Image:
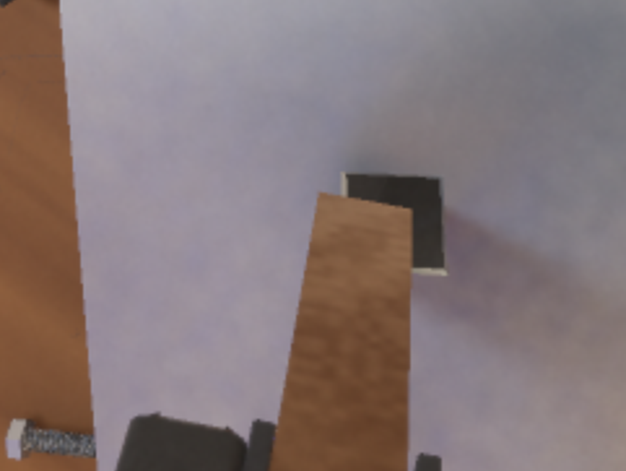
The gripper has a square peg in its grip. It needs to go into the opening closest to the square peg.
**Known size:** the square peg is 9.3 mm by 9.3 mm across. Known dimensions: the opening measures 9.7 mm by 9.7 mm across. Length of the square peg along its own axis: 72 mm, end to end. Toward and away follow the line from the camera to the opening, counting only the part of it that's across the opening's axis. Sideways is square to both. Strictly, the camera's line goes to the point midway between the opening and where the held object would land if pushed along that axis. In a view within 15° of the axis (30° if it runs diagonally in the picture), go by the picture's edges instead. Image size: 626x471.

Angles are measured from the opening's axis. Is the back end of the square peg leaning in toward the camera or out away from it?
toward

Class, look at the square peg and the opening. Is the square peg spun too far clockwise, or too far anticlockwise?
clockwise

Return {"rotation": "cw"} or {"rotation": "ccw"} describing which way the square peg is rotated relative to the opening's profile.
{"rotation": "cw"}

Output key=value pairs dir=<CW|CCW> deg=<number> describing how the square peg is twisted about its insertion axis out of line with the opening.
dir=CW deg=12.4

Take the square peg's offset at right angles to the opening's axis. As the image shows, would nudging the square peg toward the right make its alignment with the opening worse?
No

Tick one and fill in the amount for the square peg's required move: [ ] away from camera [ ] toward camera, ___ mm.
Toward camera, 1.2 mm

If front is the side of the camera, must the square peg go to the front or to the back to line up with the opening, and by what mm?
To the front, 1.2 mm.

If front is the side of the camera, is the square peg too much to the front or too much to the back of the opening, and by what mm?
Too much to the back, 1.2 mm.

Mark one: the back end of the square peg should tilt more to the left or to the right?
left

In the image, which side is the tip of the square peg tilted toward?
Left
